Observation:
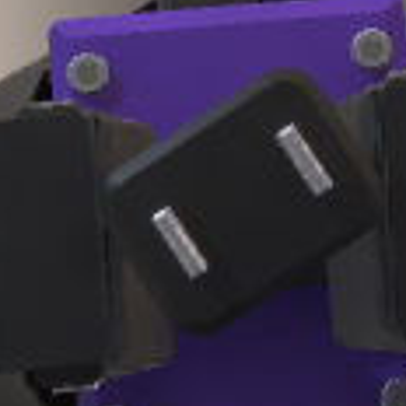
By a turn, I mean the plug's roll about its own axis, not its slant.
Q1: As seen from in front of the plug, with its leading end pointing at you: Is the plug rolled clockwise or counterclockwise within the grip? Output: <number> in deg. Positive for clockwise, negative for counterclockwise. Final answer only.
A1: -28.6

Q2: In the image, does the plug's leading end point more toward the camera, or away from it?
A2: Toward

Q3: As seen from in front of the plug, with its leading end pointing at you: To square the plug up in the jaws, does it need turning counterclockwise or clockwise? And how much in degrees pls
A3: Clockwise, 28.6°
